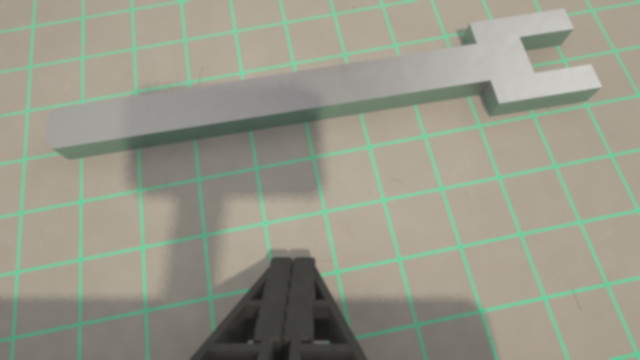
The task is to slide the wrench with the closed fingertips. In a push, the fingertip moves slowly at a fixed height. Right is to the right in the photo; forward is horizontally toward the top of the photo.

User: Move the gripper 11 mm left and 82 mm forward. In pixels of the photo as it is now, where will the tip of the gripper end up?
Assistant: (269, 36)

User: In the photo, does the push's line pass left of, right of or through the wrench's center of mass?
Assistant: Left of it

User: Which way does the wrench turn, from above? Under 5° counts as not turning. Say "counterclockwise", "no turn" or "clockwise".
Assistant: clockwise

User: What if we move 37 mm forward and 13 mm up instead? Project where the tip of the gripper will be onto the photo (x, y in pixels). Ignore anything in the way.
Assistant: (293, 133)
